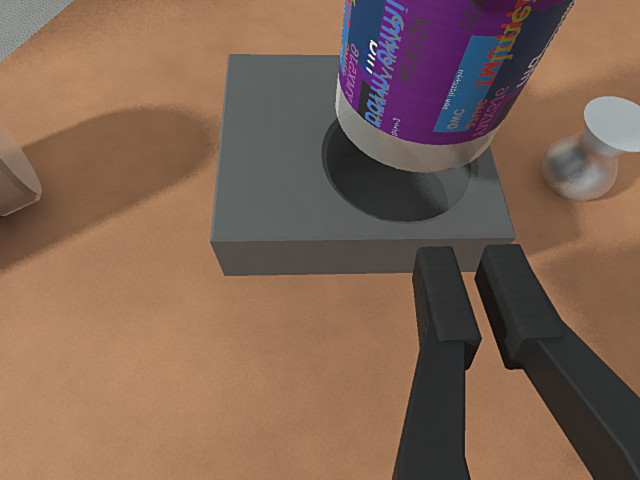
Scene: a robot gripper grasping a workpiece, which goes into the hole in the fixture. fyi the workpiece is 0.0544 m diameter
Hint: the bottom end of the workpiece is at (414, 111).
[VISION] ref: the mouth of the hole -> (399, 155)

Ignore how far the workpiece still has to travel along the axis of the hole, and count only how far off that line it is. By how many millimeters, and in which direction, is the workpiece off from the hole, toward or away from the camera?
3 mm away from the camera
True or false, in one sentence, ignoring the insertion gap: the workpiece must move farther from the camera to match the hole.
False, it must not move farther from the camera.
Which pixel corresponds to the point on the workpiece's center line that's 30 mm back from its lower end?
(439, 32)
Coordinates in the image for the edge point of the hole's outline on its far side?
(416, 105)
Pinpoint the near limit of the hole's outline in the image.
(380, 214)
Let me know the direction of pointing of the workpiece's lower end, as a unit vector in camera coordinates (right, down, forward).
[-0.04, 0.46, 0.89]
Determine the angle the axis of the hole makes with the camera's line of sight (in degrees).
41°
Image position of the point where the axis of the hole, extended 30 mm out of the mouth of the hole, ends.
(419, 95)
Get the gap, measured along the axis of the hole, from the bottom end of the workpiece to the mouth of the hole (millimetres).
20 mm
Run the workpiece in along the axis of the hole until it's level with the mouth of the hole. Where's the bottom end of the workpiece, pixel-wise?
(401, 149)
